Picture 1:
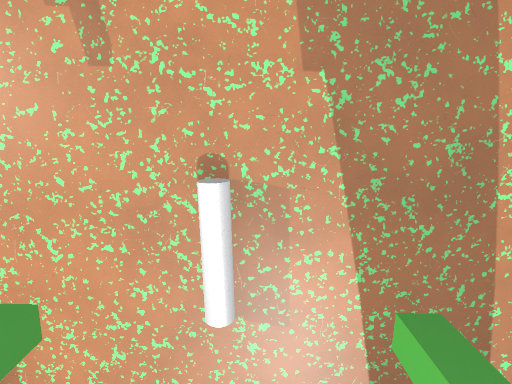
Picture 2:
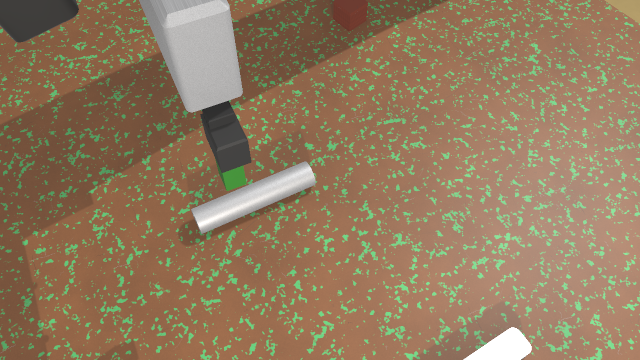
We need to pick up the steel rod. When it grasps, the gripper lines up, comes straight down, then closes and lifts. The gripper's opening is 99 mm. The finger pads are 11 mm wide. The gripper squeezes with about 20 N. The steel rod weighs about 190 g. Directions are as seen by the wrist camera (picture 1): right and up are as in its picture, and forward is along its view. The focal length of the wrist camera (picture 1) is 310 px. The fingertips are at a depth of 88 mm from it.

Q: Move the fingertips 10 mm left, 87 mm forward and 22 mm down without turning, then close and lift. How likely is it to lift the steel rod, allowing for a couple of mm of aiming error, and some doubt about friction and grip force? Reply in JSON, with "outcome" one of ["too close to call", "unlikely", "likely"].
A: {"outcome": "unlikely"}

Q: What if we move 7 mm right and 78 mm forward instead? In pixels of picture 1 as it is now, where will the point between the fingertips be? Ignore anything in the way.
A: (248, 261)

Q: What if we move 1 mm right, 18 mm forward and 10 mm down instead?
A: (227, 329)
